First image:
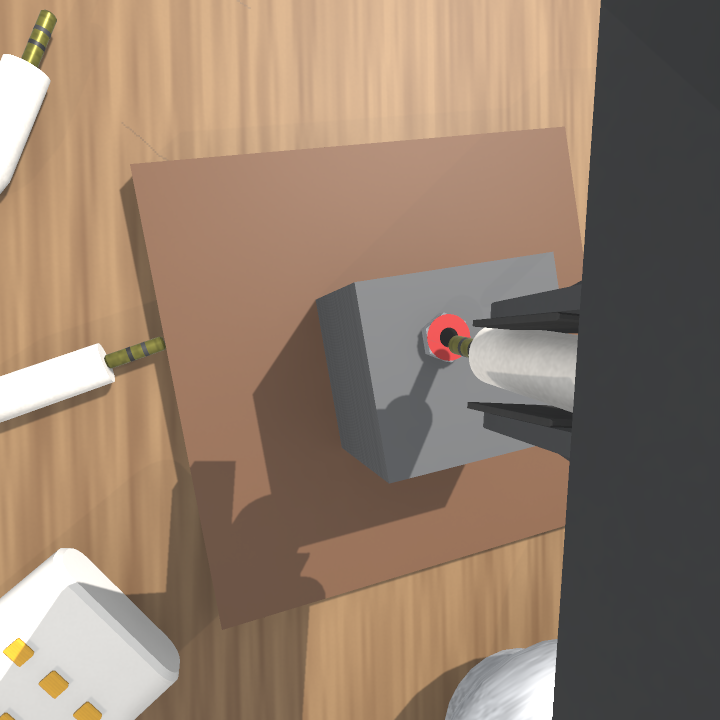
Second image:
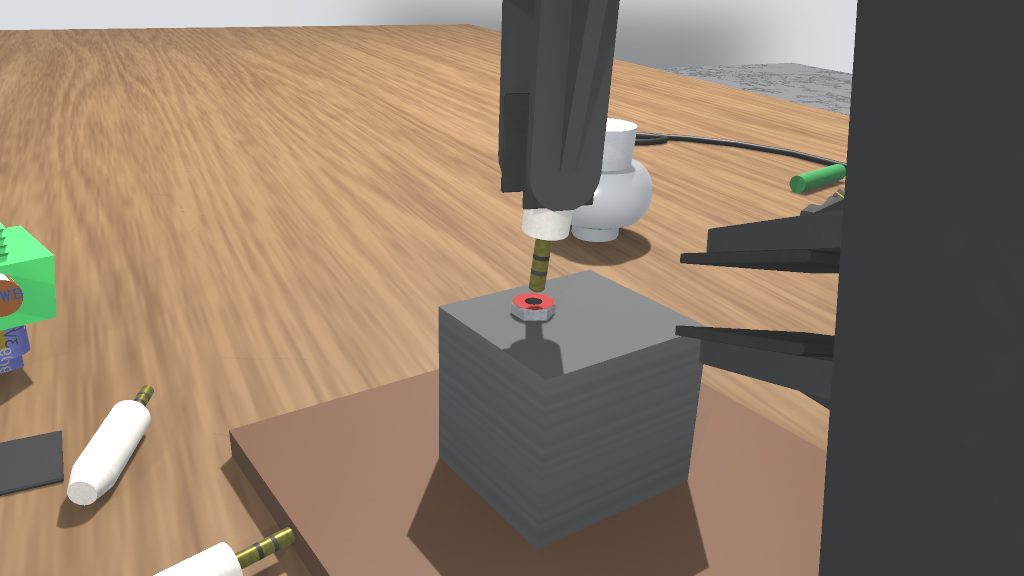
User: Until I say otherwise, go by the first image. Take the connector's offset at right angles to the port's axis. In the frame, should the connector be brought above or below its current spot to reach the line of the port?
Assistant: Above

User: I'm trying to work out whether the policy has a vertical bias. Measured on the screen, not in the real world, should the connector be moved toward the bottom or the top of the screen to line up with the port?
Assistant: Top

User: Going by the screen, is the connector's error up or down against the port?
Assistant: The error is down on the screen.

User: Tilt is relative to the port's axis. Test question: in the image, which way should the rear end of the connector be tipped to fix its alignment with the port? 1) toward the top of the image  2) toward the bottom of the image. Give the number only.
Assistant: 1

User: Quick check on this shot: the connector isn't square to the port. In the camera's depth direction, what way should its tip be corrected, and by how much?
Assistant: Away from the camera, 2.2°
